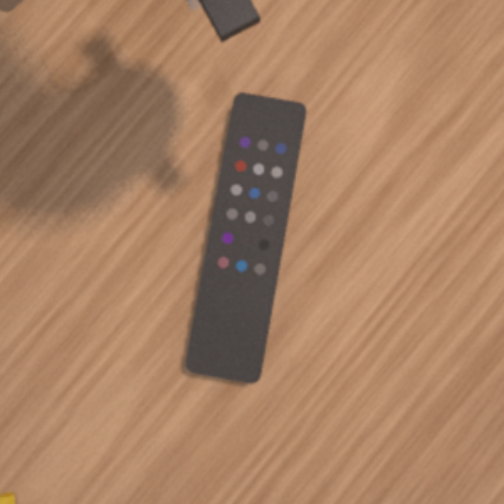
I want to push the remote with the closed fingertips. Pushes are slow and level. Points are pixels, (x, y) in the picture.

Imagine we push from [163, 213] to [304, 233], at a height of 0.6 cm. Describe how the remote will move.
It slides, and turns clockwise by about 20° (seen from above).

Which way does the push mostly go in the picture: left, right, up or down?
right
